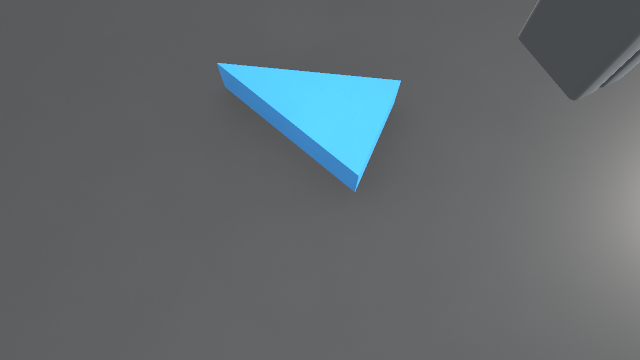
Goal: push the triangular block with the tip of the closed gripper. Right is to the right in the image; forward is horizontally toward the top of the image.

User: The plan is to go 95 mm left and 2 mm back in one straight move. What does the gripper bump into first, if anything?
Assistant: Nothing
